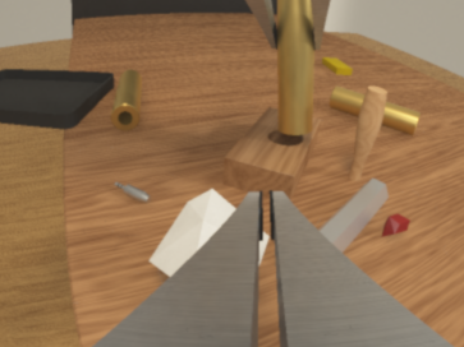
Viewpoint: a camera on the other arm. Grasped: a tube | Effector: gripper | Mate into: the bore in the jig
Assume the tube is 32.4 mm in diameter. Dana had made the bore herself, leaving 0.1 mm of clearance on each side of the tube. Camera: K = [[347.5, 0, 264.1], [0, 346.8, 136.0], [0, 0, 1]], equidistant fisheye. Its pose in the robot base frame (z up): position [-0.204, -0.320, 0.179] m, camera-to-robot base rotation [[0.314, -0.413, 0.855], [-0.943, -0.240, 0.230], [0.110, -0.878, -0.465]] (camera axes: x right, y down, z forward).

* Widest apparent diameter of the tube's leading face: 34 px
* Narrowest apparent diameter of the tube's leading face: 11 px
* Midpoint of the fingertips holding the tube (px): (296, 45)
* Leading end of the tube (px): (295, 129)
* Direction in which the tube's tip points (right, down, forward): [0.01, 0.94, 0.34]

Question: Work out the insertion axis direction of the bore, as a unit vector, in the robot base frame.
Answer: [0.00, 0.00, -1.00]

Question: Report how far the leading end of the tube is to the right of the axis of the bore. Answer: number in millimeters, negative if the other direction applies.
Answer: +8

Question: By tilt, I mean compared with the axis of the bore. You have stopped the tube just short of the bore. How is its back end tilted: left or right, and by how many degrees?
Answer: Left, 7.9°

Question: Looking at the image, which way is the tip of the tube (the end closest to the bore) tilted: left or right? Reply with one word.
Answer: right

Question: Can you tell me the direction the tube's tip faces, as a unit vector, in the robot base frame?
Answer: [-0.09, -0.16, -0.98]

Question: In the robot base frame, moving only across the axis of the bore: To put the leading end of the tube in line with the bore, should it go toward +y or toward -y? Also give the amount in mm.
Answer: +y, 8 mm

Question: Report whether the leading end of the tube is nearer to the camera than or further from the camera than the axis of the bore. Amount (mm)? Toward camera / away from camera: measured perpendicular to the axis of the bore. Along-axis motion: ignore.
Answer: Hard to tell from this view: somewhere between 8 mm nearer and 4 mm further. A closer look or another angle would help.

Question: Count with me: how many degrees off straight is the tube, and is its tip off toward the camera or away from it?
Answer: 6.8 degrees, toward the camera.

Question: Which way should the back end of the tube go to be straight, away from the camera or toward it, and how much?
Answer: Toward the camera, 6.8 degrees.
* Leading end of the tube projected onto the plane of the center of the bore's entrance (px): (293, 138)
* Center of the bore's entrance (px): (285, 136)
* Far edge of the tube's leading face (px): (295, 123)
